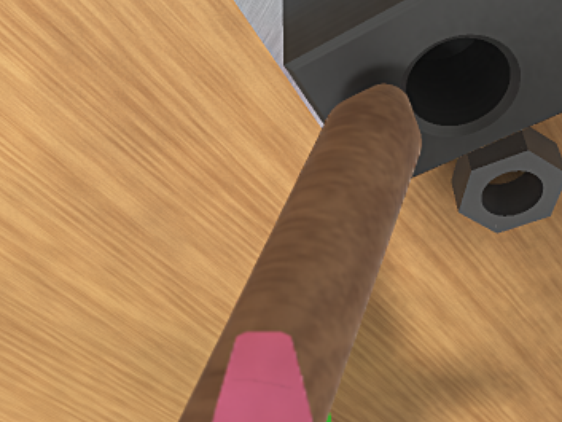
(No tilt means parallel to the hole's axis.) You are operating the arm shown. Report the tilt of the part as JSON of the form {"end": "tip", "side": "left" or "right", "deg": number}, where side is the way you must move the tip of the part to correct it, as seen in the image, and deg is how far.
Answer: {"end": "tip", "side": "left", "deg": 18.3}
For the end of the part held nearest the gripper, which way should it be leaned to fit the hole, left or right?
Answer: right
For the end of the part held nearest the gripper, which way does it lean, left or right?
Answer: left
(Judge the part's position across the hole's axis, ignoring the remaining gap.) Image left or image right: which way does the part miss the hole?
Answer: Image left
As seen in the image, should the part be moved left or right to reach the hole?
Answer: Right
